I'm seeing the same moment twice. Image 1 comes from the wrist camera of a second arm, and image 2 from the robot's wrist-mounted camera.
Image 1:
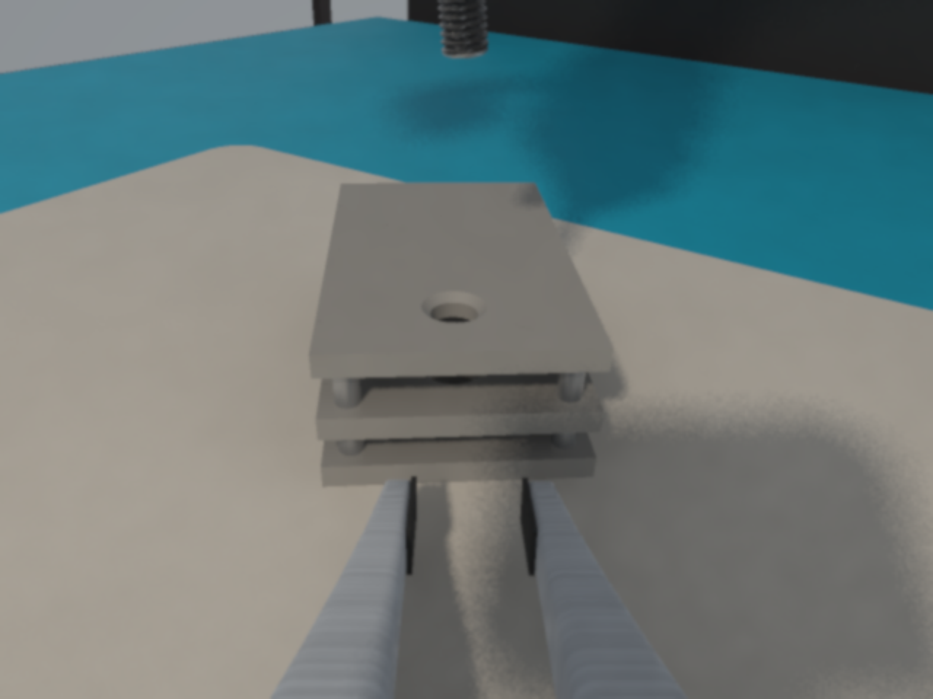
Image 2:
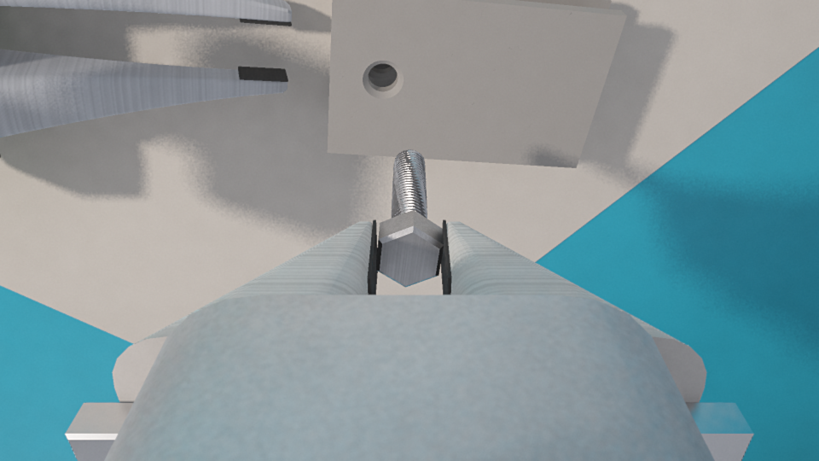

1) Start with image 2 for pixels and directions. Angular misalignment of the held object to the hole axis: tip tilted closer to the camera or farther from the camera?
Farther

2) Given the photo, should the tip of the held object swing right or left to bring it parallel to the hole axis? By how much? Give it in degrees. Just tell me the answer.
Left, 3°

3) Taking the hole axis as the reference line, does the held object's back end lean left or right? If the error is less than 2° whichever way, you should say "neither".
Left

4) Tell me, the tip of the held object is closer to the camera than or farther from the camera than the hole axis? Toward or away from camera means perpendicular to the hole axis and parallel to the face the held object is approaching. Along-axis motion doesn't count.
Farther

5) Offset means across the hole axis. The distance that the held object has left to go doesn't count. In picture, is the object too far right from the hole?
Yes

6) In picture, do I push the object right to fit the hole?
No
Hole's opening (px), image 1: (454, 306)
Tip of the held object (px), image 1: (465, 52)
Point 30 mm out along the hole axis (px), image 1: (457, 152)
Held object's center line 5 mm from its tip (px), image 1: (463, 20)
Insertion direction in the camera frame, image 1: [-0.03, 0.85, 0.53]
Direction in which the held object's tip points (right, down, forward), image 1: [0.07, 0.79, 0.60]
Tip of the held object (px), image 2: (409, 163)
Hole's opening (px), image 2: (383, 80)
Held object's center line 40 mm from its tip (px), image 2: (409, 251)
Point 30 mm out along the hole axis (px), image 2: (386, 127)
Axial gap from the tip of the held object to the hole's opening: 45.2 mm
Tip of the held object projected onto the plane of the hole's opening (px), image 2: (399, 85)
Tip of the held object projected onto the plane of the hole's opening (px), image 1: (459, 293)

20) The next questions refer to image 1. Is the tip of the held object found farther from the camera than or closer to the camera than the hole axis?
Farther

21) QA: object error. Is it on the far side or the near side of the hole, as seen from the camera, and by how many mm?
Far side, 5.4 mm

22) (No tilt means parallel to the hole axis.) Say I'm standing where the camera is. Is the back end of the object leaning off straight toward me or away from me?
Toward

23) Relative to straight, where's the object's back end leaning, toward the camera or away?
It's leaning toward the camera.
